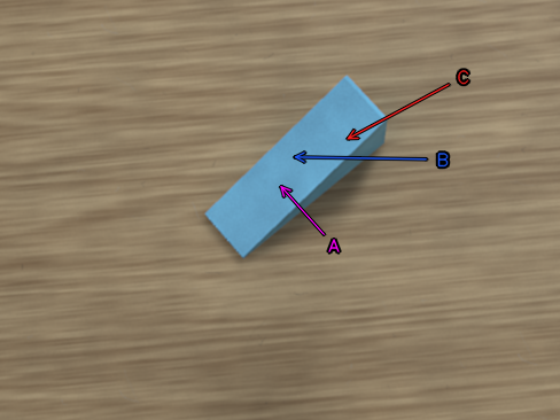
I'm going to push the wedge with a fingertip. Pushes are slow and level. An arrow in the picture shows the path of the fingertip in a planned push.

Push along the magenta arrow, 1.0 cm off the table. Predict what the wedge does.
It slides, and turns clockwise by about 25° (seen from above).
